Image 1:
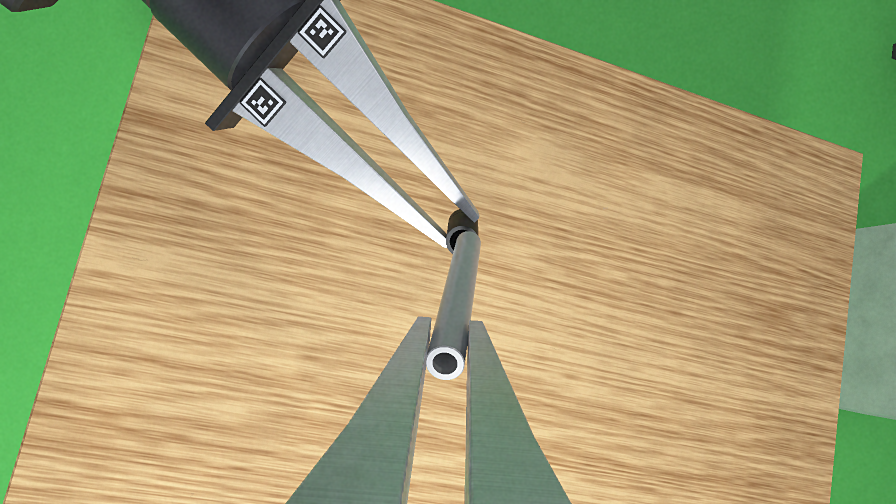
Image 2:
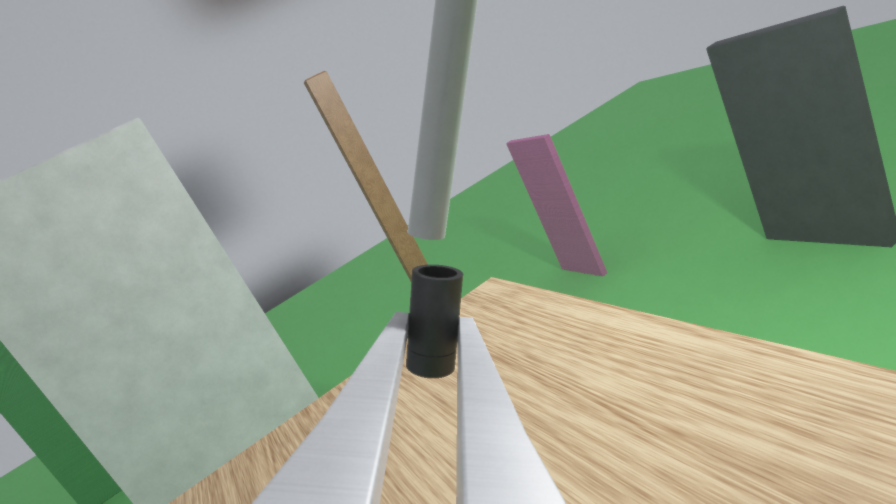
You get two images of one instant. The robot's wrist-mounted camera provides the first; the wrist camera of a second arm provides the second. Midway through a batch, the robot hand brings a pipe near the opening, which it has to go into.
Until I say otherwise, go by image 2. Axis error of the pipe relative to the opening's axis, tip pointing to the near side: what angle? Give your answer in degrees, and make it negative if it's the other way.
-2
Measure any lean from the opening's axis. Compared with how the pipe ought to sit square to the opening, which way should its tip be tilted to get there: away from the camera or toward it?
Toward it
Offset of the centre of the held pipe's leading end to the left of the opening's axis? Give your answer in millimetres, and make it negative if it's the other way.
4.5
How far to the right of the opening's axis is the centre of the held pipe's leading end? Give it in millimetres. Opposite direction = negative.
-4.5
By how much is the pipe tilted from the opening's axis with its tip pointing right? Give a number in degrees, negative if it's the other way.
-3
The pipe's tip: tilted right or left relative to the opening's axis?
Left
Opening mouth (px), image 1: [462, 241]
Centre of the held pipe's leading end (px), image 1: [468, 243]
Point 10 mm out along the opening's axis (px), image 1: [461, 248]
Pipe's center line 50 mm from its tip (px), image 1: [460, 285]
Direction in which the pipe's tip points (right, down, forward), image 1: [0.10, -0.34, 0.93]
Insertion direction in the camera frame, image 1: [0.04, -0.33, 0.94]
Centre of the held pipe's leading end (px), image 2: [426, 234]
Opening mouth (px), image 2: [437, 271]
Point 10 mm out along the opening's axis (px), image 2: [440, 241]
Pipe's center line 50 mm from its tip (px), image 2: [447, 67]
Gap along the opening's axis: 11.9 mm
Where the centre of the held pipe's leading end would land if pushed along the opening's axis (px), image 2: [423, 270]
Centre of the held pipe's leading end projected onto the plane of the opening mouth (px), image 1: [468, 235]
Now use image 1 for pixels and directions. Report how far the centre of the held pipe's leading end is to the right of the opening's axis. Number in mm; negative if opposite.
3.1
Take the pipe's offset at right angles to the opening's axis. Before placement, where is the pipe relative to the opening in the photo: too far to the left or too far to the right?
It's too far to the right.
